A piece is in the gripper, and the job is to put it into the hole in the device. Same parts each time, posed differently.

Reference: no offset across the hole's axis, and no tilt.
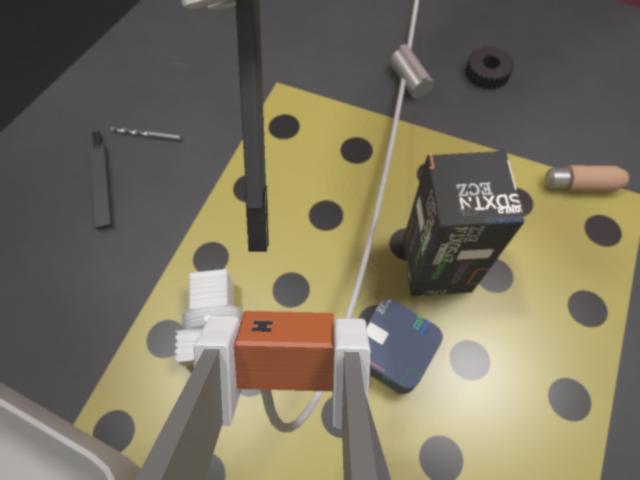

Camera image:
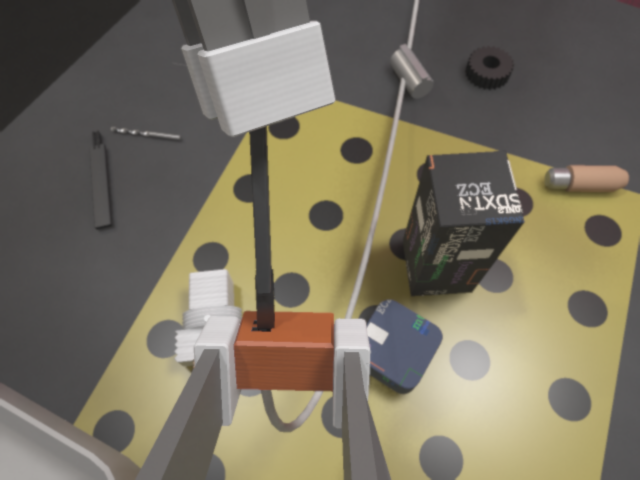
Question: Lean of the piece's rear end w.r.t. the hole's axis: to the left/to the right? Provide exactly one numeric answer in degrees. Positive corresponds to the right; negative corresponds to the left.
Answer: 0
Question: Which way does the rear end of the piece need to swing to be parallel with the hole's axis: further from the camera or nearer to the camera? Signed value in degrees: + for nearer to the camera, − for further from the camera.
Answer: 0
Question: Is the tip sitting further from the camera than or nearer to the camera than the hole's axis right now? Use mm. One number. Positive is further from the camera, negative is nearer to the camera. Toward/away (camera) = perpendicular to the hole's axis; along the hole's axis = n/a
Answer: 0.5
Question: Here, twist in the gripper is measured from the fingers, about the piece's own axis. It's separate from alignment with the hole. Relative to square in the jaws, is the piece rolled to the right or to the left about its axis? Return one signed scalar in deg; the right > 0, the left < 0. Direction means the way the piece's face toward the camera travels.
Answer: -20
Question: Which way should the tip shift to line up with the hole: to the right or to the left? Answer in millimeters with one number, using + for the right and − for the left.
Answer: -1.2
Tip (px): [266, 324]
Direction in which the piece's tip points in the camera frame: [-0.01, 0.91, 0.41]
